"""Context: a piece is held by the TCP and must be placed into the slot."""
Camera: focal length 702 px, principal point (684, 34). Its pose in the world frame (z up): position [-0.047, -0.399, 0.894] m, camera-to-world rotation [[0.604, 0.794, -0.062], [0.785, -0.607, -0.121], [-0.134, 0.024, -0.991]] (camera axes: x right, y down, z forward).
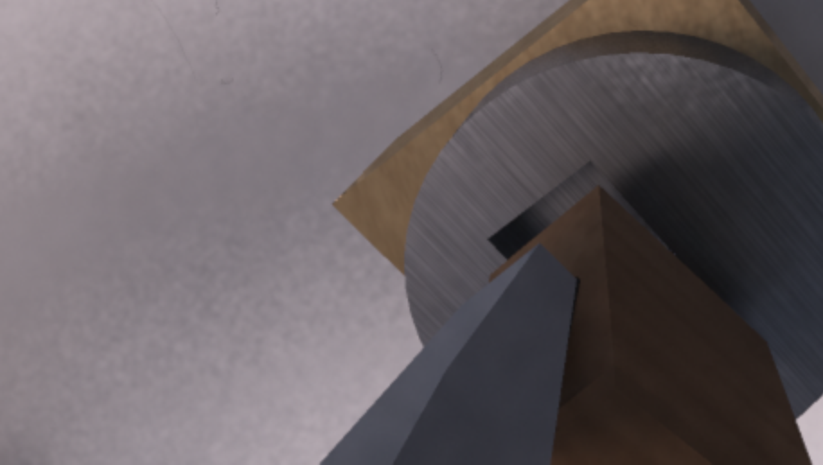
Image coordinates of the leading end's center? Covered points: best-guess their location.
(635, 305)

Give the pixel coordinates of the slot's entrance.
(620, 289)

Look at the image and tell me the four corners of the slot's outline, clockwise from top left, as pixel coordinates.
(486, 239), (590, 160), (747, 336), (648, 406)

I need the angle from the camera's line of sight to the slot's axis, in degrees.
34

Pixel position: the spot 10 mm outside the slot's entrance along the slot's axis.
(616, 332)

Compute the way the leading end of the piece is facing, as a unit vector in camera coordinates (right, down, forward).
[-0.16, -0.31, 0.94]

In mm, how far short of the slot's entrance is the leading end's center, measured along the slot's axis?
6.9 mm

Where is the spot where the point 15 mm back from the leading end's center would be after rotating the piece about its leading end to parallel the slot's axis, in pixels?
(630, 381)

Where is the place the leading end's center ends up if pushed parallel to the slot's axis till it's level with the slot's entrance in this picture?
(637, 277)

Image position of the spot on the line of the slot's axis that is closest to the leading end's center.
(617, 317)

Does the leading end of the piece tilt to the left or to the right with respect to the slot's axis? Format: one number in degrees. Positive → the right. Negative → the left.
-8

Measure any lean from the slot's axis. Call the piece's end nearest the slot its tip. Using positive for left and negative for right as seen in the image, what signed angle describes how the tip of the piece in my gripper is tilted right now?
8°

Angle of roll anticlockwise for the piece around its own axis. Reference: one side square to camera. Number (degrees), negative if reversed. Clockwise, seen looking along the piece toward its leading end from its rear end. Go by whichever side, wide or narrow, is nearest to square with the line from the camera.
34

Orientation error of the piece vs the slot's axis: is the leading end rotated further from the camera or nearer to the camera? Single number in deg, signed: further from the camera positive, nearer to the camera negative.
-4

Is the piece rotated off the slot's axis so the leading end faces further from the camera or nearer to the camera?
Nearer

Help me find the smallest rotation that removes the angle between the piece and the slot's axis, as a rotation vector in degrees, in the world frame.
[3, -8, -1]

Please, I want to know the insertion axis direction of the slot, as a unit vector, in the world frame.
[-0.26, 0.00, -0.96]

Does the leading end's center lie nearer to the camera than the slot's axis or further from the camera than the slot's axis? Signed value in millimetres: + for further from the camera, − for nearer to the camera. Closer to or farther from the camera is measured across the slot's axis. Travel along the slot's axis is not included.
-2.2

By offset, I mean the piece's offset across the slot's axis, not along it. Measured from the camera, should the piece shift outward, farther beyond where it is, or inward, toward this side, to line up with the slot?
Outward
